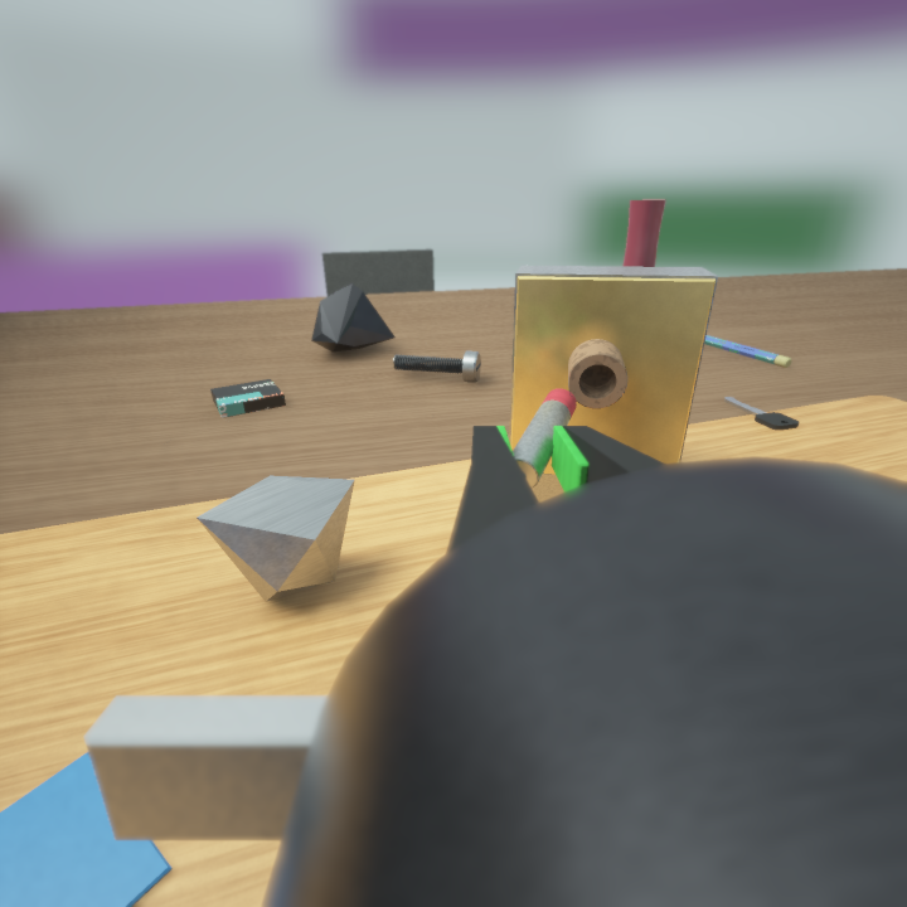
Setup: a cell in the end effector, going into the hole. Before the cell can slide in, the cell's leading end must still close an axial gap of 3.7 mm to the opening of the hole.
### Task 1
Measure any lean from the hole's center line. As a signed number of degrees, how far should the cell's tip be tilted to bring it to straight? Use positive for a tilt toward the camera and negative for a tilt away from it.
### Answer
-6.5°
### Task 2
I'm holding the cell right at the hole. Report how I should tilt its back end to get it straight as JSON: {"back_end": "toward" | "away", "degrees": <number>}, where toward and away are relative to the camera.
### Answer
{"back_end": "toward", "degrees": 6.5}
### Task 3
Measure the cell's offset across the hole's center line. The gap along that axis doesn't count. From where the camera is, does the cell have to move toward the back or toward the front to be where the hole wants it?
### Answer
front
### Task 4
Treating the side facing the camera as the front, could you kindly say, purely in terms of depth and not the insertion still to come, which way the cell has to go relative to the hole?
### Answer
Toward the front
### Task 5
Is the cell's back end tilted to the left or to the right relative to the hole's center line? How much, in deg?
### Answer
13.9 degrees left
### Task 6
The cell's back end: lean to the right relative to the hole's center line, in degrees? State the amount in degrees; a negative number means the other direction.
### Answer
-13.9
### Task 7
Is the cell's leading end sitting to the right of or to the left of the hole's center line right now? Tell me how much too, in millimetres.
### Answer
12.0 mm left
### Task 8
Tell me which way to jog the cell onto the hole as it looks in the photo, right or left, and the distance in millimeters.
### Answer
Right, 12.0 millimeters
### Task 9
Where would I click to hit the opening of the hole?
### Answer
[597, 382]
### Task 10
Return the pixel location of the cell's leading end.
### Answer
[561, 402]
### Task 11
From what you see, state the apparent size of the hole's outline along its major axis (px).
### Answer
38
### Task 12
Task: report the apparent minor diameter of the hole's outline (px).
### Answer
34
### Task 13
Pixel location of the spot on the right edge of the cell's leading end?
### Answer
[576, 402]
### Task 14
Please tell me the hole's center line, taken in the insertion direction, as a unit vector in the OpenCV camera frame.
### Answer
[0.20, -0.44, 0.88]
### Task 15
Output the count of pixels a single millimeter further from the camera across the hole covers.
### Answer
2.9
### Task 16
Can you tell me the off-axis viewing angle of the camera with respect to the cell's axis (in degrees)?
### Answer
30.9
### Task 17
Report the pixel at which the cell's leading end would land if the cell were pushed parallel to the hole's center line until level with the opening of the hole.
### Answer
[561, 398]
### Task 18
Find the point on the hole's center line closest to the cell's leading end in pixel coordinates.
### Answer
[598, 385]
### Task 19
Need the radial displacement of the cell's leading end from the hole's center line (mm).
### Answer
13.0
